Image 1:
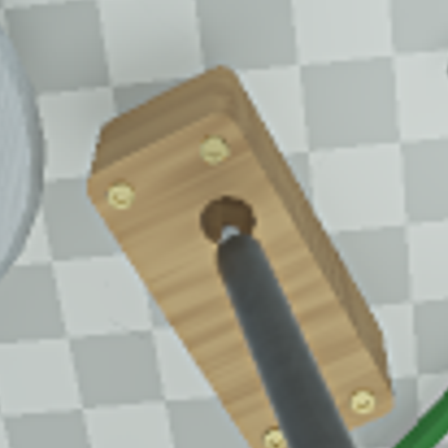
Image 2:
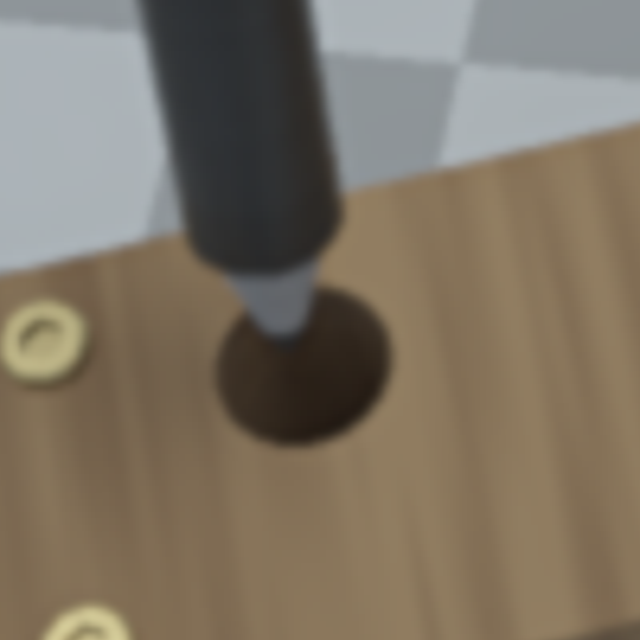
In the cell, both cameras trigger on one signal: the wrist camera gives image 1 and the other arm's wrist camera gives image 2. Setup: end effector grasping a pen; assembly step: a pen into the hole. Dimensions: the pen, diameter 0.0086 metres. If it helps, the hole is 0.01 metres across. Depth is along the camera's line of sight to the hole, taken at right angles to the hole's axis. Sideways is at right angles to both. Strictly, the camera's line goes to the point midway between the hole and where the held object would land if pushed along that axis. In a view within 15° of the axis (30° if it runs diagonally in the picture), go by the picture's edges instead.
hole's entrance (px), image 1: (227, 221)
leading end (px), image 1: (226, 226)
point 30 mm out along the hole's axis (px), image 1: (225, 304)
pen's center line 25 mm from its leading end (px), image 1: (255, 294)
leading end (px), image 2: (287, 346)
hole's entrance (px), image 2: (304, 365)
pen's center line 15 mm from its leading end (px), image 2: (256, 173)
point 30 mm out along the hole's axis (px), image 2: (196, 102)
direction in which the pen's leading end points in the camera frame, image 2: [-0.02, 0.68, 0.73]
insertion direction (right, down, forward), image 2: [0.03, 0.53, 0.85]
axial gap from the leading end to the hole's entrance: 3 mm
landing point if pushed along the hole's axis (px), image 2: (296, 367)
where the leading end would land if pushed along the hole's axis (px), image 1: (226, 219)
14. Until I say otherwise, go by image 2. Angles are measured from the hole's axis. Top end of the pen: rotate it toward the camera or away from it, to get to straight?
Toward
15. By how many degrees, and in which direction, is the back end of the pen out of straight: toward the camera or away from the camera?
8.8°, away from the camera
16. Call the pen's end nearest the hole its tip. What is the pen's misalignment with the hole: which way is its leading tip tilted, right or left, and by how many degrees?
Left, 7.2 degrees
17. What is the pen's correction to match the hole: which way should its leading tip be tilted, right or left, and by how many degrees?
Right, 7.2 degrees
